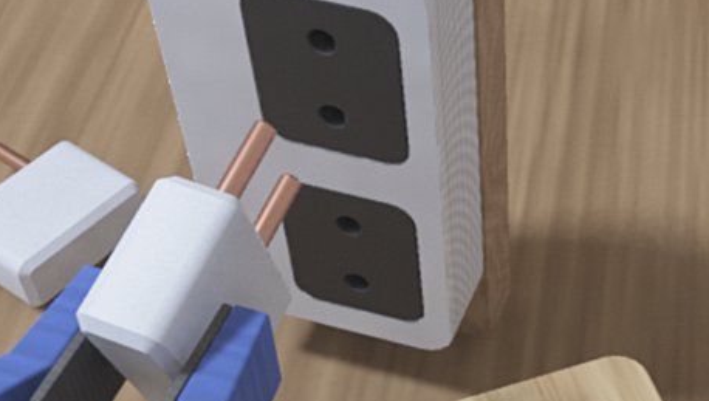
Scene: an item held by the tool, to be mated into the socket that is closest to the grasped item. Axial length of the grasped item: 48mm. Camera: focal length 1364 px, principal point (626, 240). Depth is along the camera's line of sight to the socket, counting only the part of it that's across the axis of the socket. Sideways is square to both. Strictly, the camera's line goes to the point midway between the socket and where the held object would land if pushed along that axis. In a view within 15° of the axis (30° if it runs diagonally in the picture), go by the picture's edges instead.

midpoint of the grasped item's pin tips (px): (279, 153)
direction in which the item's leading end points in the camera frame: [0.35, -0.84, 0.42]
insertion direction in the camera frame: [0.26, -0.71, 0.66]
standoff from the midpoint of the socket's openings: 21.1 mm
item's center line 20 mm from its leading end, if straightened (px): (230, 229)
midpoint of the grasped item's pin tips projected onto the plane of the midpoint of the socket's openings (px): (326, 81)

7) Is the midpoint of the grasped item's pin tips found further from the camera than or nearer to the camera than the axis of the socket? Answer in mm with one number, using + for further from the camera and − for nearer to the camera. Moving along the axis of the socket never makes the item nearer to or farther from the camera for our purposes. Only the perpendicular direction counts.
0.2

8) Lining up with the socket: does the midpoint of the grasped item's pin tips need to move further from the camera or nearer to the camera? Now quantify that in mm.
nearer, 0.2 mm

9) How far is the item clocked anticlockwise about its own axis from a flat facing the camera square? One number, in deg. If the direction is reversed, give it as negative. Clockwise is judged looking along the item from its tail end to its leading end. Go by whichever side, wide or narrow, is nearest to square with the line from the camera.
26.7

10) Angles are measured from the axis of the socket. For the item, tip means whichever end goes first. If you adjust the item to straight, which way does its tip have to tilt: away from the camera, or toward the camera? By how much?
Away from the camera, 16.2 degrees

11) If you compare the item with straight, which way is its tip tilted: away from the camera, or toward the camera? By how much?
Toward the camera, 16.2 degrees

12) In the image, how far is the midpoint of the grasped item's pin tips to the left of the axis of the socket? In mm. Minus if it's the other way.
0.0
